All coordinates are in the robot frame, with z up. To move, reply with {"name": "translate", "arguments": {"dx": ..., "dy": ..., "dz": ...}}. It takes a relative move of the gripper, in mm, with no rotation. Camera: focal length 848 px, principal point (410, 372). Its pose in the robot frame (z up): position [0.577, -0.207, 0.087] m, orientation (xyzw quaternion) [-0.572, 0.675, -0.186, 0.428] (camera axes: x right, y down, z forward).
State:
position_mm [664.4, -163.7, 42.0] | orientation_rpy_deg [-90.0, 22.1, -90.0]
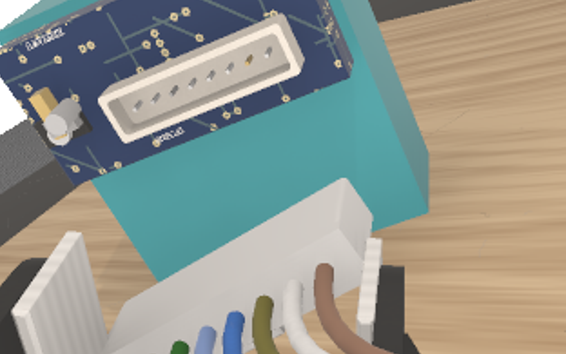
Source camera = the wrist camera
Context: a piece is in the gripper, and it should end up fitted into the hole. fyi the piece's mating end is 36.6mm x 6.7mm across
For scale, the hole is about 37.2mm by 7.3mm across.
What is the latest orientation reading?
[-90.0, 22.1, -90.0]
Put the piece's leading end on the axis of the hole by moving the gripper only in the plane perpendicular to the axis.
{"name": "translate", "arguments": {"dx": 0.0, "dy": 19.1, "dz": 7.5}}
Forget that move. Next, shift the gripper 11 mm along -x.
{"name": "translate", "arguments": {"dx": -11.0, "dy": 0.0, "dz": 0.0}}
